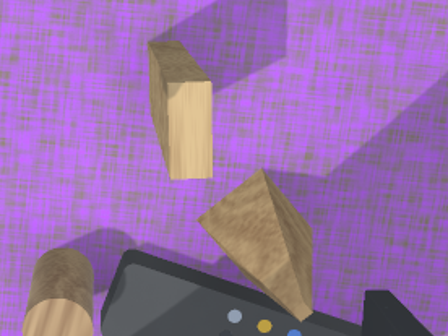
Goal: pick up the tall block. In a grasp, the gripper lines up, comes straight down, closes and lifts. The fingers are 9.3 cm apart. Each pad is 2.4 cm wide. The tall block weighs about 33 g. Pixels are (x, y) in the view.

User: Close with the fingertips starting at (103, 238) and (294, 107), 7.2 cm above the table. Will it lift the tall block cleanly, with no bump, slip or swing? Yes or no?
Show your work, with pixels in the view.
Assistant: Way in: clear.
The fingers overlap it by 2.7 cm from their tips.
They meet a corner or a slope.
That's too steep for friction to hold.
Answer: No
